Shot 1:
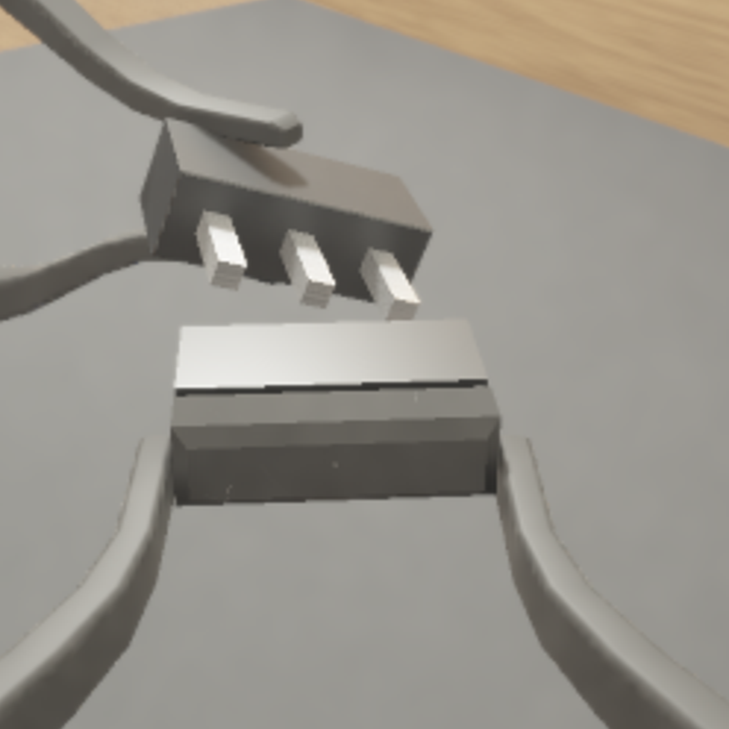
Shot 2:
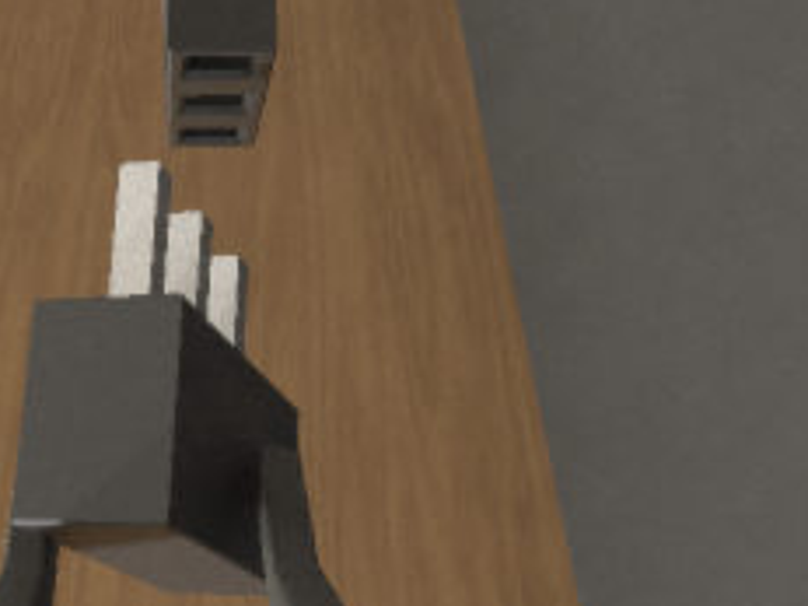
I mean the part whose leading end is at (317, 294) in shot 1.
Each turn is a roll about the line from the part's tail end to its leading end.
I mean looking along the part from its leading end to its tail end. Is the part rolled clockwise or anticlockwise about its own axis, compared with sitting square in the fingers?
clockwise
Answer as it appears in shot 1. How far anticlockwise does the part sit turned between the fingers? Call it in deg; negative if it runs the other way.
-19
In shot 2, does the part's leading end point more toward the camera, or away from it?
away
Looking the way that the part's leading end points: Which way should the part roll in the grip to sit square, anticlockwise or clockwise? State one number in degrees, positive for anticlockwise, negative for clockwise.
-19
